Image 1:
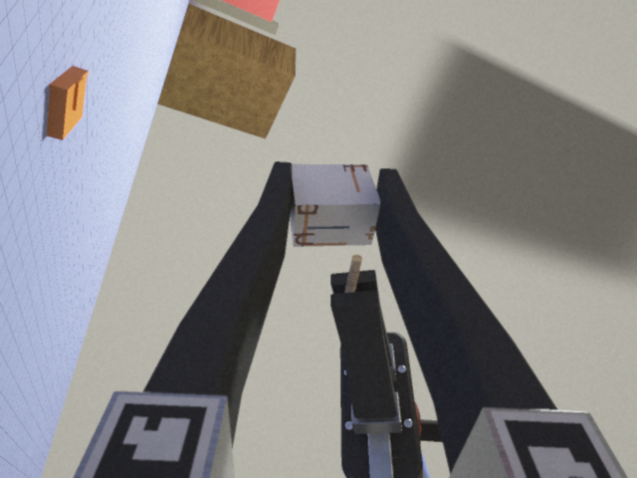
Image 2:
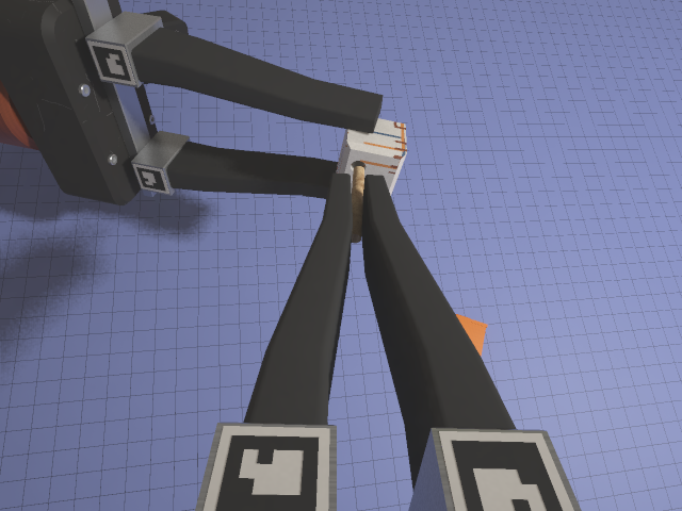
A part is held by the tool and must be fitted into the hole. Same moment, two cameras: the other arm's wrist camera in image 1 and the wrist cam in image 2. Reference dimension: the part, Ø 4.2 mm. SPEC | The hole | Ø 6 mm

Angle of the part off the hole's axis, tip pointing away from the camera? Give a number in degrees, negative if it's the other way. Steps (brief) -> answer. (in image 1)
Tip at (357, 258)
20 mm back along its center line: (350, 289)
If it were straight, that would be at (350, 289)
The difference has a component of 0.0 px away from the camera
At about 1.78 px/mm, that's 0.0 / 1.78 = 0.0 mm
Its back end leans asin(0.0 / 20) = 0° that way
Answer: 0

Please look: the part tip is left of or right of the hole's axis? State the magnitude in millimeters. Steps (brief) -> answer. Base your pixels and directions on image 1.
Tip at (357, 258), hole at (342, 237)
Gap along the axis ≈ 11.1 mm
Pushed straight in, it lands at (361, 238)
Its miss has a component of 18.7 px right
Scale that way ≈ 2.64 px/mm
Offset = 18.7 / 2.64 = 7.1 mm
Answer: right, 7.1 mm

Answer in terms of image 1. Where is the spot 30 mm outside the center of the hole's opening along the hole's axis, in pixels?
(333, 287)

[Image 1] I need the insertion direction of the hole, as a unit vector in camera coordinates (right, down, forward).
[0.09, -0.72, -0.69]

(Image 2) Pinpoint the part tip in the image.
(358, 170)

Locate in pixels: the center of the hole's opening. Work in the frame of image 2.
(358, 166)

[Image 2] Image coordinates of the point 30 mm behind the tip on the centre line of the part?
(355, 230)

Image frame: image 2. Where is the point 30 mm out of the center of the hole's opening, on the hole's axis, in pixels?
(354, 221)

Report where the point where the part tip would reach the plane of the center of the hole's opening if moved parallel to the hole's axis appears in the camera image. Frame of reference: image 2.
(360, 151)

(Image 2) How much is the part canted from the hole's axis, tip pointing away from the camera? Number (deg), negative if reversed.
0

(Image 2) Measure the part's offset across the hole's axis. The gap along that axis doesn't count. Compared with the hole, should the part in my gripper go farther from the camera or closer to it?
It should go farther from the camera.

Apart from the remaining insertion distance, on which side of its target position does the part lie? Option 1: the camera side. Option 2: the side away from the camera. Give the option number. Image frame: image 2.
1
